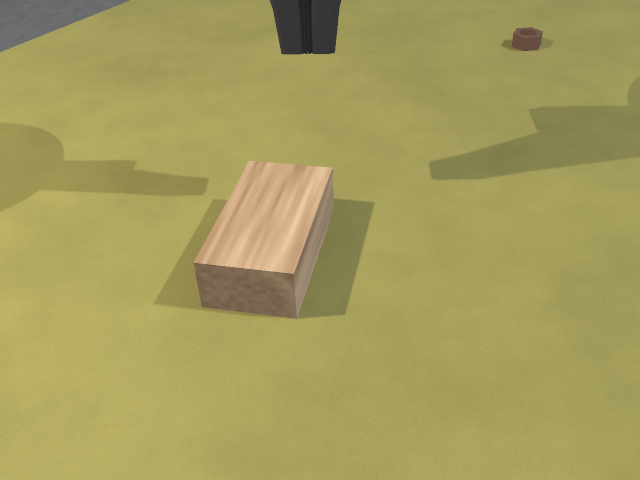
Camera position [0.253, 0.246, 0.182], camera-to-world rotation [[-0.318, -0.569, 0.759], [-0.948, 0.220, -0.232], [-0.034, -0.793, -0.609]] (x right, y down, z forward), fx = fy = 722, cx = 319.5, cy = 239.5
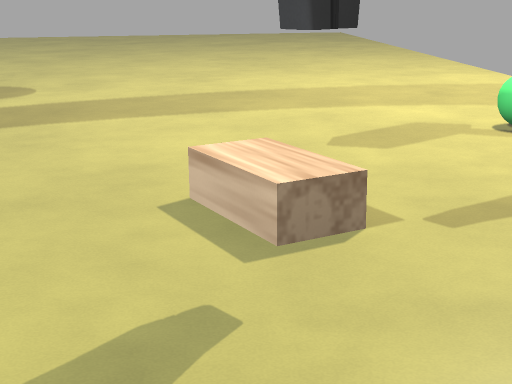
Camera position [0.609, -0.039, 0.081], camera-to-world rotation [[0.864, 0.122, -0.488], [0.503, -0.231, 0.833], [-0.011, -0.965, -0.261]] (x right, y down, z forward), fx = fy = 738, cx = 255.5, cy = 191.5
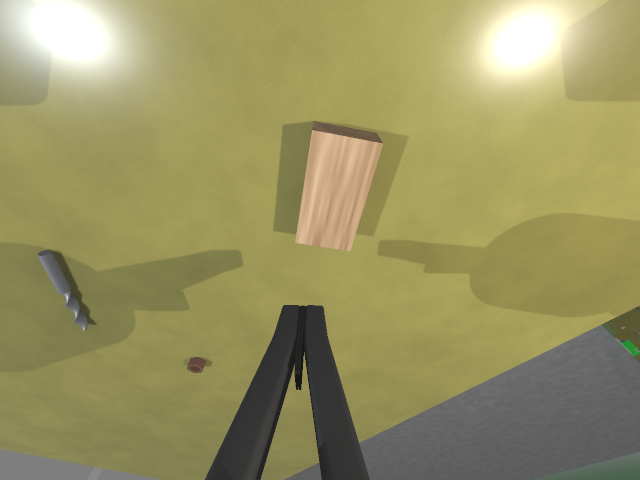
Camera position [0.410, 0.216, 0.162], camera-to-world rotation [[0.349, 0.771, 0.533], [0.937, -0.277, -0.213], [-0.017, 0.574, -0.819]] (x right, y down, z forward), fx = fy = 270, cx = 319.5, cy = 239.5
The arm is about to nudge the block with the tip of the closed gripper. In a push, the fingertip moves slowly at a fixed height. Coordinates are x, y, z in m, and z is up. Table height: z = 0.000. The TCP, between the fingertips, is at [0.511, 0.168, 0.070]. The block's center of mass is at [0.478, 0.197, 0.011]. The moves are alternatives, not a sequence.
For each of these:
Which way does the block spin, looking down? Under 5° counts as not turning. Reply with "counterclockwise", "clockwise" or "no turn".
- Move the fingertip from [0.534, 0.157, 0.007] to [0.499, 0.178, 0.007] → no turn
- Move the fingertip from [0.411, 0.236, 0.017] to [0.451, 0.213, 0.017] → no turn
